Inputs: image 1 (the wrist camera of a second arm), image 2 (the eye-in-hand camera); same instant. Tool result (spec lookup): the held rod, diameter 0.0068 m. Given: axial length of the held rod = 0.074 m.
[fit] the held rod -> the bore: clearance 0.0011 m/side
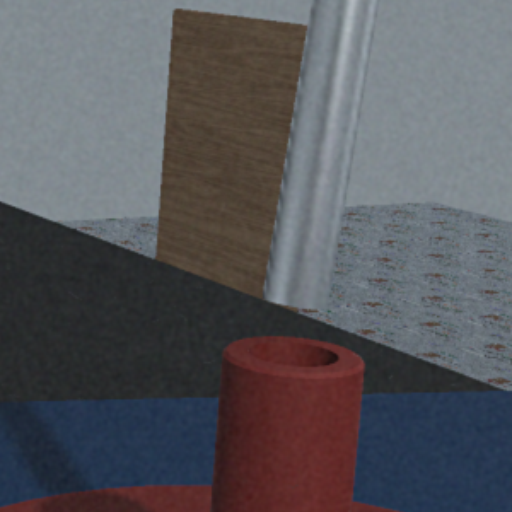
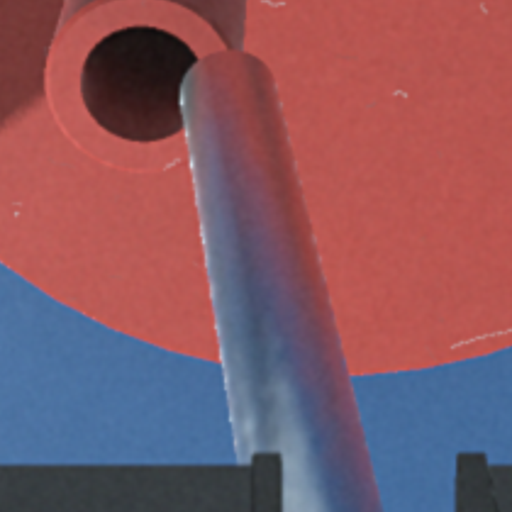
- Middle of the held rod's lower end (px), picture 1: (294, 303)
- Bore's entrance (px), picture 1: (293, 354)
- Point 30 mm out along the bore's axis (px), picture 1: (319, 49)
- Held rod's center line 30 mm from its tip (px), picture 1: (343, 12)
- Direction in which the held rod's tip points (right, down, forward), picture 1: [-0.16, 0.99, 0.03]
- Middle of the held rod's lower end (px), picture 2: (228, 94)
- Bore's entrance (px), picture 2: (142, 84)
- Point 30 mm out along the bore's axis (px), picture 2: (108, 271)
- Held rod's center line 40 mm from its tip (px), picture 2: (295, 421)
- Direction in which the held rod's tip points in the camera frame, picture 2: [-0.10, -0.40, 0.91]
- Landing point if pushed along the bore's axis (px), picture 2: (230, 75)
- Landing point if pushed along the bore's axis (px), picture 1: (291, 337)
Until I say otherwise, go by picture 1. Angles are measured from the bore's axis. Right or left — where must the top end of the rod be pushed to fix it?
It must be pushed to the left.
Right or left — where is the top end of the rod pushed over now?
It is pushed over to the right.
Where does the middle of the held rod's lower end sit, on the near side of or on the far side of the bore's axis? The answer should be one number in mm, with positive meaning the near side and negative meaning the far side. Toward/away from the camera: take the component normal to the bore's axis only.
-6.3
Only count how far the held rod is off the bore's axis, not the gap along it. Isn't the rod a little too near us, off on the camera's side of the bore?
No
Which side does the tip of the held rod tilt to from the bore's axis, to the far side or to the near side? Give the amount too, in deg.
Near side, 7°
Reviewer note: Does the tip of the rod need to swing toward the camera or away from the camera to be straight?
The tip needs to swing 7° away from the camera.
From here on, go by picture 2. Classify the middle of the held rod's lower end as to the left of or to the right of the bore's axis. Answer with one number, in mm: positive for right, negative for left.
6.1
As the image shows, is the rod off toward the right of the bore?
Yes
